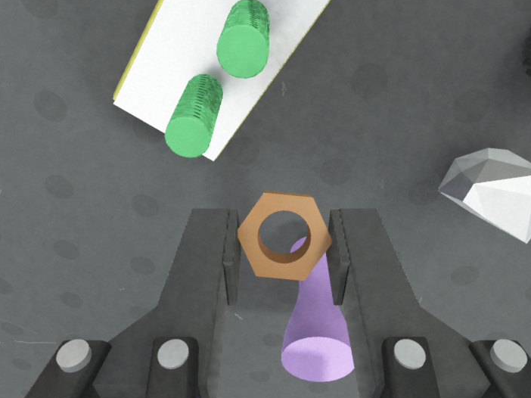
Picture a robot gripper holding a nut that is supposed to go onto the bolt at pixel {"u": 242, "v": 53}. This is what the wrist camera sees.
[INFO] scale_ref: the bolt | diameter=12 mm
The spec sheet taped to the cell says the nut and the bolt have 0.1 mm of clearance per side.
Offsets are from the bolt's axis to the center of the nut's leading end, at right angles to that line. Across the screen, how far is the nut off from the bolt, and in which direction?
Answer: 11 mm to the right
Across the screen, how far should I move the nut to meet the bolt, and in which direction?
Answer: 11 mm to the left
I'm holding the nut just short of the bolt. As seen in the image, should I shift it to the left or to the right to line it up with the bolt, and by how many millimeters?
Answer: To the left, 11 mm
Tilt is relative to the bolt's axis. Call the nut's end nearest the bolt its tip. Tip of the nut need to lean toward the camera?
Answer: Yes
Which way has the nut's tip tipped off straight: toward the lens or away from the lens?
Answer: Away from the lens, by 32°.
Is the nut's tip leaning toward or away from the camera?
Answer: It's leaning away from the camera.
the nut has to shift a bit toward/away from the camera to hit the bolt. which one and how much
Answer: toward, 39 mm
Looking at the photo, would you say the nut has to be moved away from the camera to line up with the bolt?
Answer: No
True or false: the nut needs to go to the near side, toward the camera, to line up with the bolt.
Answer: True
